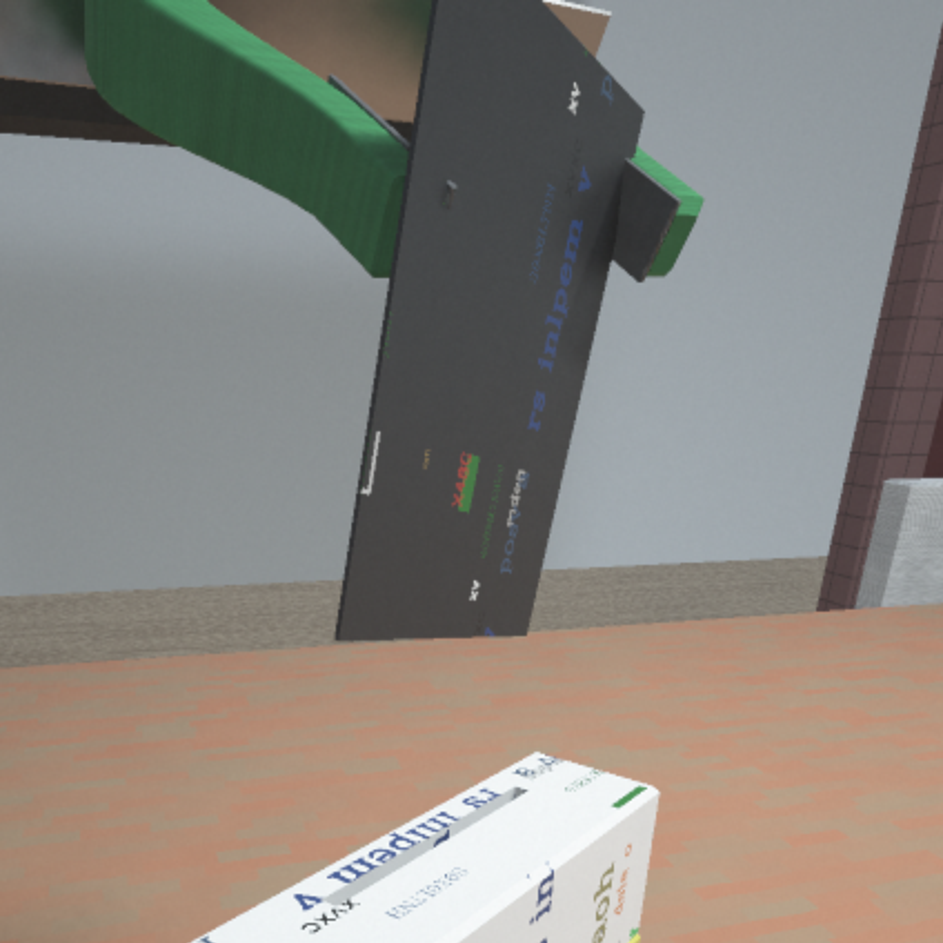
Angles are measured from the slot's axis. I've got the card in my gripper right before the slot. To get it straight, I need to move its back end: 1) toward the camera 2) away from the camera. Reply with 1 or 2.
1
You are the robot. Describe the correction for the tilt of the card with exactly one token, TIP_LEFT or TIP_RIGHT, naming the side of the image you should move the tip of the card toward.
TIP_RIGHT
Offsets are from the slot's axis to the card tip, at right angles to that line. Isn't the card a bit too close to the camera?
No
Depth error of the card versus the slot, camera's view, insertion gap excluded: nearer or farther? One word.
farther
